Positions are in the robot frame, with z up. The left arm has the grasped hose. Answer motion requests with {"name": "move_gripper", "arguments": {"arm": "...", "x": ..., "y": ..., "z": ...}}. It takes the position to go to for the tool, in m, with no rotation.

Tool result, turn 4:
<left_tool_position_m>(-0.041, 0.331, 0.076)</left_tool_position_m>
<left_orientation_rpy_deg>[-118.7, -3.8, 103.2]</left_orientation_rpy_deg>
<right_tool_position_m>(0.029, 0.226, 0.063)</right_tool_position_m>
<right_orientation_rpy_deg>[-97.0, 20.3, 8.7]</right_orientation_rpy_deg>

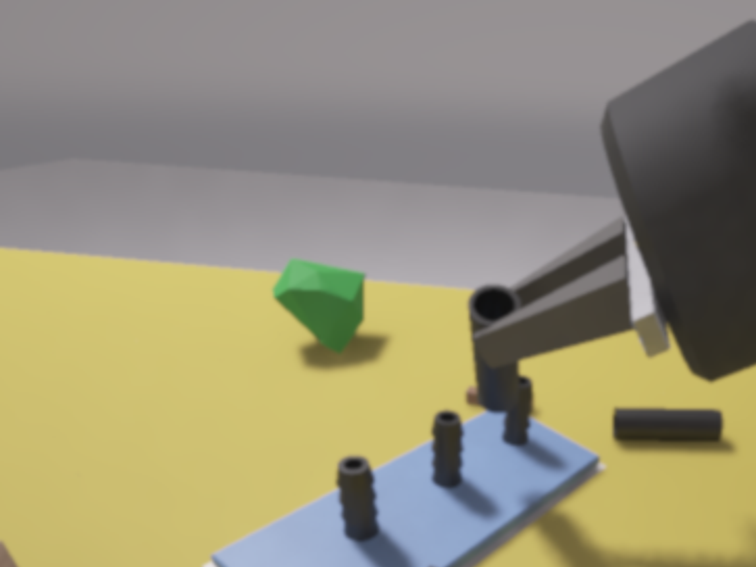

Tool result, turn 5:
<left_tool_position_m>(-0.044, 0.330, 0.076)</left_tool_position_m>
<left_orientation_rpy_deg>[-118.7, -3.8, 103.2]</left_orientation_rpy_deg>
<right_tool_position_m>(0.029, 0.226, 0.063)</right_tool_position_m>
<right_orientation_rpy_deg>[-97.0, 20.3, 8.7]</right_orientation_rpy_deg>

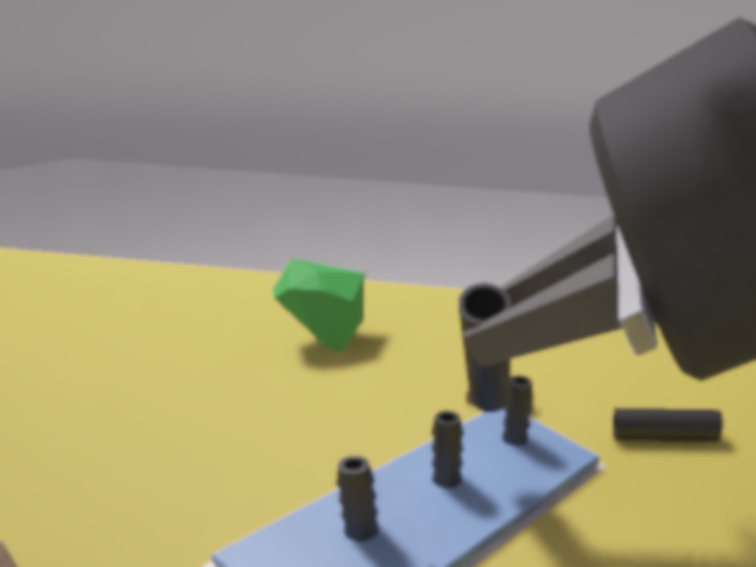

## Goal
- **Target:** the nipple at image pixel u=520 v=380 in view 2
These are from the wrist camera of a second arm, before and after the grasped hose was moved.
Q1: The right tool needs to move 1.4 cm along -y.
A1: {"name": "move_gripper", "arguments": {"arm": "right", "x": 0.029, "y": 0.212, "z": 0.063}}
